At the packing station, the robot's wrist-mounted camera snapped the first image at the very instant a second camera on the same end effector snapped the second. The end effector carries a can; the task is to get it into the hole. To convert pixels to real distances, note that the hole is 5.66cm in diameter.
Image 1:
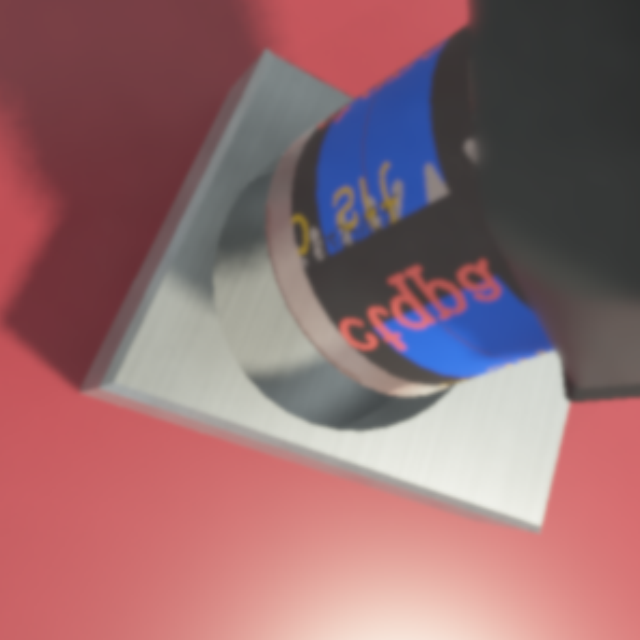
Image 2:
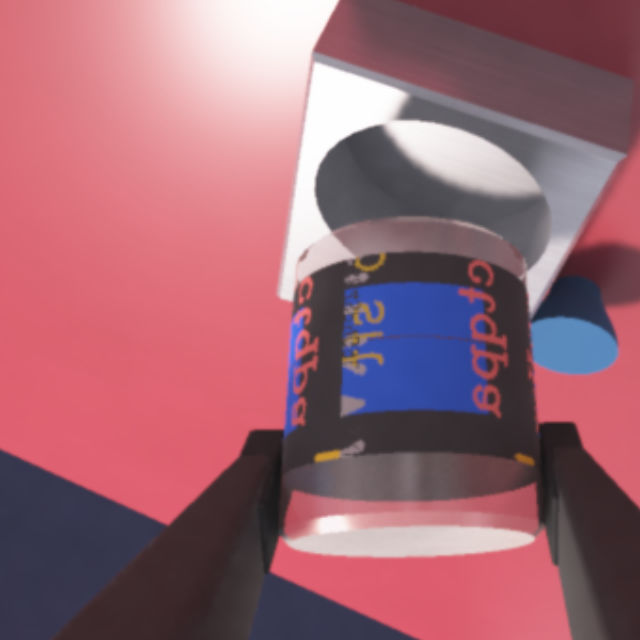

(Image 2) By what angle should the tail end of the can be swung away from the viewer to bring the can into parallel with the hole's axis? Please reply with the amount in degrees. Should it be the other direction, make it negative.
-12
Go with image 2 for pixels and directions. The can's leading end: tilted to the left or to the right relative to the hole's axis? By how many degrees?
15° left
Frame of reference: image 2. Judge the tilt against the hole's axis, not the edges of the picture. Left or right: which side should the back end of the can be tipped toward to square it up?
Left
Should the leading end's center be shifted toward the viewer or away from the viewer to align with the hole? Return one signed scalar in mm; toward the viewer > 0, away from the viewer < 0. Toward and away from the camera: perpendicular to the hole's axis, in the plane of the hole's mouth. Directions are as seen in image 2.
-5.5
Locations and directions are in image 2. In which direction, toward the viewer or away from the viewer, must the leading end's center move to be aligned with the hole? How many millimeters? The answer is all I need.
5.5 mm away
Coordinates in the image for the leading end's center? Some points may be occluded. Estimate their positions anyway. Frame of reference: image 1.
[383, 254]
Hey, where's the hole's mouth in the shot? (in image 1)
[365, 277]
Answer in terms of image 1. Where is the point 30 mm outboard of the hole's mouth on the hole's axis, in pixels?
[440, 252]
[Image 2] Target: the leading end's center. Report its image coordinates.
[411, 265]
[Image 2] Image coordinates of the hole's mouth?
[430, 214]
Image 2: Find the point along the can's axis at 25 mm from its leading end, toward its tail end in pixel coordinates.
[412, 379]
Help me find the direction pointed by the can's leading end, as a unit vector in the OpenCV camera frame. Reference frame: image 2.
[-0.03, -0.89, 0.46]
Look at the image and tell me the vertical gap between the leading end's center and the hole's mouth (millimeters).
20.1
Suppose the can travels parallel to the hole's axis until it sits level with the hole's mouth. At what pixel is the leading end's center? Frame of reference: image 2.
[431, 198]
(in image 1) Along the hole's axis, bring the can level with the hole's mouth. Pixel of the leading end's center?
[338, 271]
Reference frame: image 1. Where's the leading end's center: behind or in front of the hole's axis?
in front
